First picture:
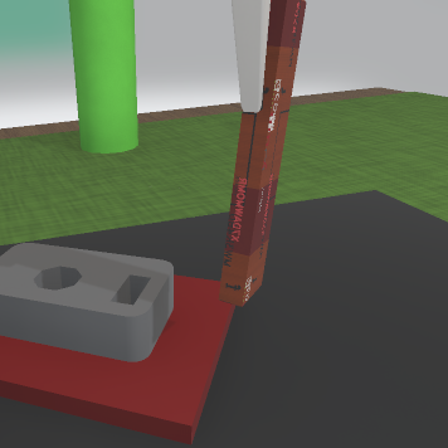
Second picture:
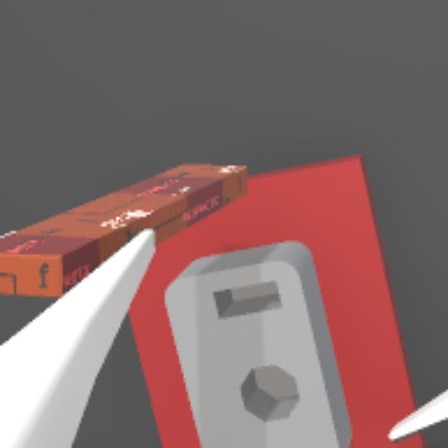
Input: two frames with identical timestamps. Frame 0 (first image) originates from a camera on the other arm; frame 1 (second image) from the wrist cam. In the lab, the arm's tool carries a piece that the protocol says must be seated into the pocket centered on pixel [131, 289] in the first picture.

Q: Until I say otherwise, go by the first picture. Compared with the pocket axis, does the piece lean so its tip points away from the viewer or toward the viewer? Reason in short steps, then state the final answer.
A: If it were straight, the piece would be seen about 59° from end-on
It's seen about 64° from end-on
Its rear end leans 64 - 59 = 5° away from the viewer, so its tip points toward the viewer
=> Toward

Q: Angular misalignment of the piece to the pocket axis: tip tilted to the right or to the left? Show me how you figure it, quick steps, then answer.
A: Tip at [240, 293]
50 mm back along its center line: [264, 127]
If it were straight, that would be at [251, 129]
The difference has a component of 15.1 px to the right
At about 3.85 px/mm, that's 15.1 / 3.85 = 3.9 mm
Its rear end leans asin(3.9 / 50) = 4° that way, so its tip points to the left
=> Left

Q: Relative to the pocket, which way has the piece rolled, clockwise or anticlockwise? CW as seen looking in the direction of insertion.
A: Clockwise

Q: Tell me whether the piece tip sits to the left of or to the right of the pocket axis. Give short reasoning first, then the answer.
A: Tip at [240, 293], pocket at [131, 289]
Gap along the axis ≈ 5.5 mm
Pushed straight in, it lands at [239, 308]
Its miss has a component of 108.1 px to the right
Scale that way ≈ 3.11 px/mm
Offset = 108.1 / 3.11 = 34.8 mm
=> Right

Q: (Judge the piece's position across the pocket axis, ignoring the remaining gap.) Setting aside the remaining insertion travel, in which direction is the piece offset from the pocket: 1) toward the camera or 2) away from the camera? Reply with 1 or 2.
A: 1

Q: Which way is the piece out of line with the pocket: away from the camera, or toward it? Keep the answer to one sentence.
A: It is out of line toward the camera.

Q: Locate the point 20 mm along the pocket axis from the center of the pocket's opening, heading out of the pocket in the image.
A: [129, 235]

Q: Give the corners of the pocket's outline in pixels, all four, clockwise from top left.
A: [129, 274], [151, 277], [133, 305], [110, 301]

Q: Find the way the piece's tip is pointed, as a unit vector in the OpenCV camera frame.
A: [-0.05, 0.93, 0.36]

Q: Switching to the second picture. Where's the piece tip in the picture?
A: [216, 178]

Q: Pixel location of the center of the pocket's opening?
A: [247, 300]

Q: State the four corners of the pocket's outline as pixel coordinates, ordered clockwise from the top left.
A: [212, 292], [276, 280], [282, 307], [219, 319]

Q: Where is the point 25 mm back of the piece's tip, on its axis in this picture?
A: [171, 199]

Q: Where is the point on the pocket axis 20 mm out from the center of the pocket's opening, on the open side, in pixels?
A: [225, 330]

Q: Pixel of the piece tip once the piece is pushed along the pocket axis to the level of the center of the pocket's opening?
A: [222, 173]
